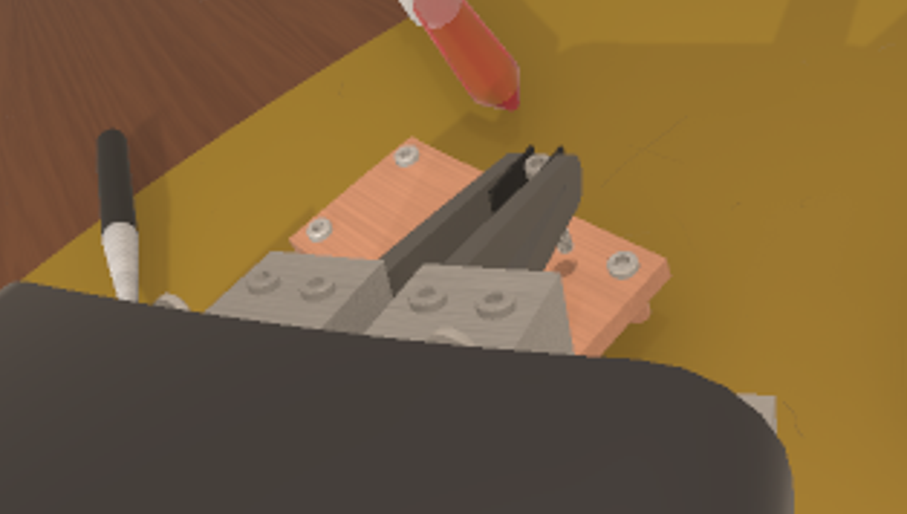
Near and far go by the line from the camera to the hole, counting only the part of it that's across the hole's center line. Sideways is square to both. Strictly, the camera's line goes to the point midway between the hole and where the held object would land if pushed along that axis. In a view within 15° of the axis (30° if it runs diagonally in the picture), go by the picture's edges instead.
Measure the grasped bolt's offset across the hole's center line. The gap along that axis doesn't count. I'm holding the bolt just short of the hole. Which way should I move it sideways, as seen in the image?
Left.
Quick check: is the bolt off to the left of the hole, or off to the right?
It's off to the right.
